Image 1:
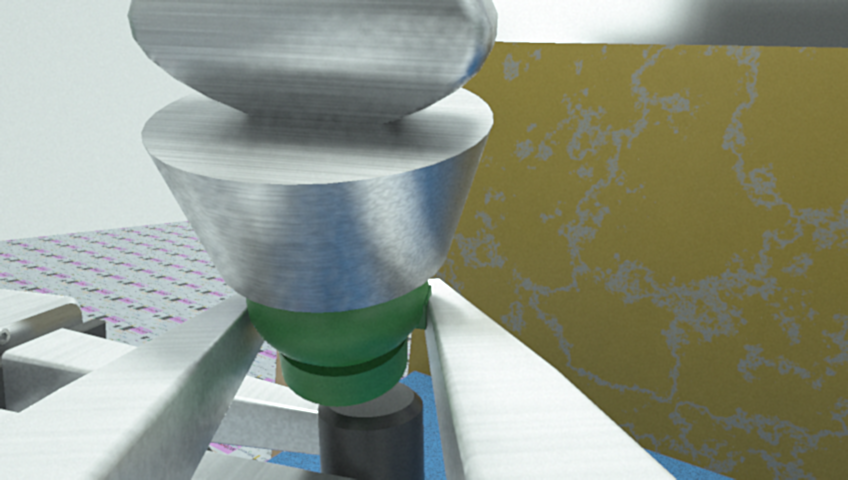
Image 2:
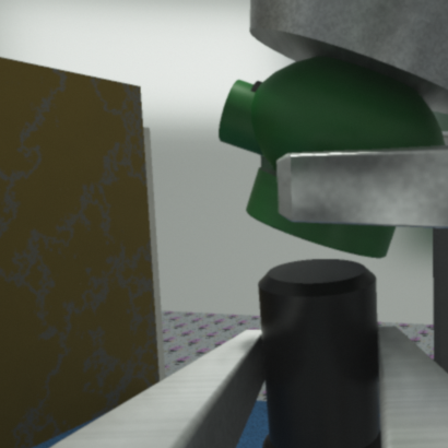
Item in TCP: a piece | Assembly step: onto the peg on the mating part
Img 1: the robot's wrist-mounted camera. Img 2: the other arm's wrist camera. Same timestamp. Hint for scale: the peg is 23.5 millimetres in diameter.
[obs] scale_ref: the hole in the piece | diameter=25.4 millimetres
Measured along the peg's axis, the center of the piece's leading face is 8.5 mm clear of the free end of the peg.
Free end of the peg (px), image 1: [370, 396]
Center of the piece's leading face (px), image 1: [345, 360]
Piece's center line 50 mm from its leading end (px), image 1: [326, 147]
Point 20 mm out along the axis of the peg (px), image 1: [367, 310]
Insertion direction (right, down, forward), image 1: [0.02, 0.99, 0.17]
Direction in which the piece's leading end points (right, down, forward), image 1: [0.00, 0.86, 0.51]
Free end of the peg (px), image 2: [317, 270]
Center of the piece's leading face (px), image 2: [316, 233]
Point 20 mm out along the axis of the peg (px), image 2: [312, 169]
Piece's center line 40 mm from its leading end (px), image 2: [385, 24]
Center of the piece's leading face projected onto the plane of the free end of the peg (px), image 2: [319, 276]
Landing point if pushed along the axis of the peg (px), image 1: [347, 396]

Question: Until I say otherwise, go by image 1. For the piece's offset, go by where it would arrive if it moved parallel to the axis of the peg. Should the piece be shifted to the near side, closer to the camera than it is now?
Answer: Yes

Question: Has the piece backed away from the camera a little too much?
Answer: Yes

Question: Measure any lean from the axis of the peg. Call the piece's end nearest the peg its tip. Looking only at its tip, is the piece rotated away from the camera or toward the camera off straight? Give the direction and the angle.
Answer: Away from the camera, 21°

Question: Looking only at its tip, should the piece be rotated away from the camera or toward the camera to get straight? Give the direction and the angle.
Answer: Toward the camera, 21°

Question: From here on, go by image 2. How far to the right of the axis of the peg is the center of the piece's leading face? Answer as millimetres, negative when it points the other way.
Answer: 0
